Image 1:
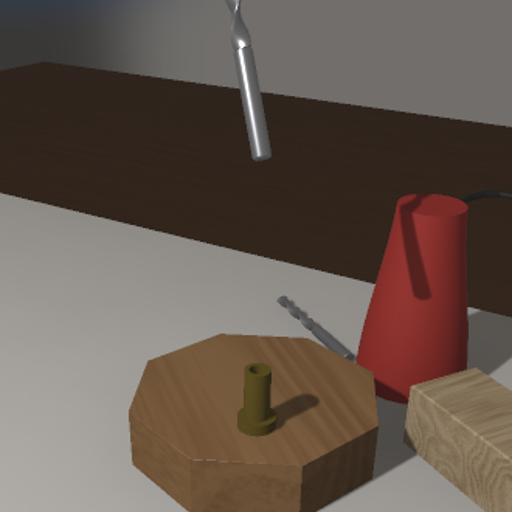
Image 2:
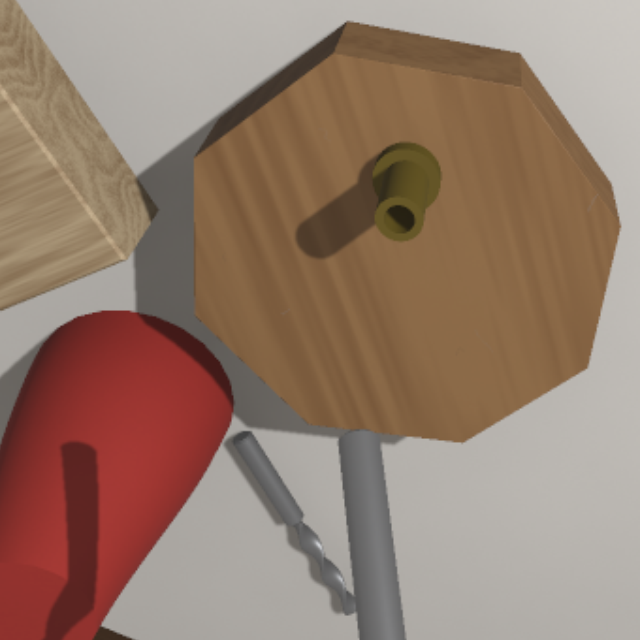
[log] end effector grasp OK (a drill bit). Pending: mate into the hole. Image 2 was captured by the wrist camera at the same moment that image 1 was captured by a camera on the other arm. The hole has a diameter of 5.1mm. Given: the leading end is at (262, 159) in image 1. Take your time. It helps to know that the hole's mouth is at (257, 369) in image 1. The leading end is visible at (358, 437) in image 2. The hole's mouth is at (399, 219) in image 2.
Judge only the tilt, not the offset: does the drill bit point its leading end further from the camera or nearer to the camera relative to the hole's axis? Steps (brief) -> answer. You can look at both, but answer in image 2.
If it were straight, the drill bit would be seen about 37° from end-on
It's seen about 61° from end-on
Its back end leans 61 - 37 = 24° further from the camera, so its leading end points nearer to the camera
Answer: Nearer
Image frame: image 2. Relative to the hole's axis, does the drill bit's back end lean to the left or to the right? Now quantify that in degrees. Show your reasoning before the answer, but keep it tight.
Leading end at (358, 437)
20 mm back along its center line: (377, 594)
If it were straight, that would be at (337, 550)
The difference has a component of 48.3 px to the right
At about 9.53 px/mm, that's 48.3 / 9.53 = 5.1 mm
Its back end leans asin(5.1 / 20) = 15° that way, so its leading end points to the left
Answer: 15° right
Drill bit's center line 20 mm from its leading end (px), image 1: (248, 78)
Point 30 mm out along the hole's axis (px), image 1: (259, 275)
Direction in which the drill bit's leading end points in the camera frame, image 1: [0.18, 0.98, 0.12]
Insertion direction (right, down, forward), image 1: [-0.01, 0.85, 0.52]
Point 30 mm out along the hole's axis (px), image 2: (383, 307)
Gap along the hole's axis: 61.8 mm
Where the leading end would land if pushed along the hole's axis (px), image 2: (399, 219)
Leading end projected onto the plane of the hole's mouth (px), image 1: (257, 369)
